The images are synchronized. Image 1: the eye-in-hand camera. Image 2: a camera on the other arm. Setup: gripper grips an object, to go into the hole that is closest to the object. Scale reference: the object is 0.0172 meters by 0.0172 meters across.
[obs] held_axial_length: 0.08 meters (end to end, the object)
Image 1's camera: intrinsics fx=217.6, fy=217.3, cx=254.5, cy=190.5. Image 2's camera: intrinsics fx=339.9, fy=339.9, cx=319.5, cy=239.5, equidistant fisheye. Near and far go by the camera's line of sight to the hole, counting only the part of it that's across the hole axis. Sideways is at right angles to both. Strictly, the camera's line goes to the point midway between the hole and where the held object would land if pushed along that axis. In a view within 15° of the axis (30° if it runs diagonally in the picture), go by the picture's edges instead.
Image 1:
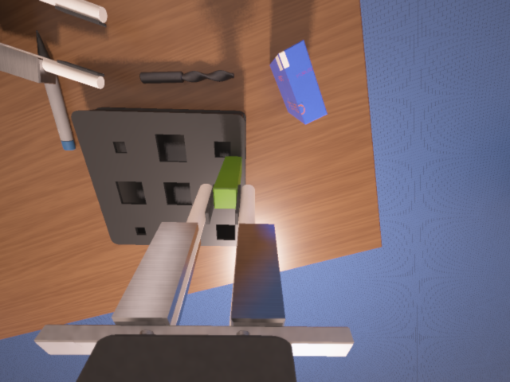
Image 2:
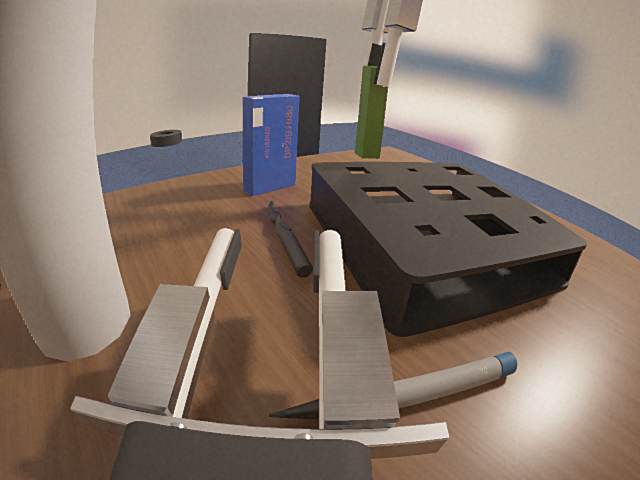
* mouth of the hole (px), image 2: (358, 170)
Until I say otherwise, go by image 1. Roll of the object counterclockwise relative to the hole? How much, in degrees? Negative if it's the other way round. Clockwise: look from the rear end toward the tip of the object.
0
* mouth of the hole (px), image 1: (222, 149)
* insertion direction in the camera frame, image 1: [-0.01, -0.43, 0.90]
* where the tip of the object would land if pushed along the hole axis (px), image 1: (234, 161)
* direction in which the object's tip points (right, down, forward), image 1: [-0.01, -0.43, 0.90]
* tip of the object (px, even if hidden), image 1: (233, 164)
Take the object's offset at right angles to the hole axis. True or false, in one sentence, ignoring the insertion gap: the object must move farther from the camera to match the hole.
False, it must not move farther from the camera.
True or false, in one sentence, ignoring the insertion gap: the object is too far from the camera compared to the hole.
True, it is too far from the camera.
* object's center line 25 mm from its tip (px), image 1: (231, 172)
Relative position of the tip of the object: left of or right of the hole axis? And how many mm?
16.4 mm right
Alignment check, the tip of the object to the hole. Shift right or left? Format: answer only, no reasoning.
left
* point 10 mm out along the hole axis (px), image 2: (359, 158)
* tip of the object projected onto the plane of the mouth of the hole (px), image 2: (365, 165)
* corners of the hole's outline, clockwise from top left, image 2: (344, 167), (363, 166), (371, 173), (352, 173)
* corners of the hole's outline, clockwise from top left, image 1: (213, 141), (230, 141), (230, 157), (214, 157)
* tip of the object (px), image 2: (366, 156)
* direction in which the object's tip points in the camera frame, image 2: [-0.06, 0.87, 0.49]
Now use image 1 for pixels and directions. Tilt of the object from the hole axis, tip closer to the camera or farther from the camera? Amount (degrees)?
0°
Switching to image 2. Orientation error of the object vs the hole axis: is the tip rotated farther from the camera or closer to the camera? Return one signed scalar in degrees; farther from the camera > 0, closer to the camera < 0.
0
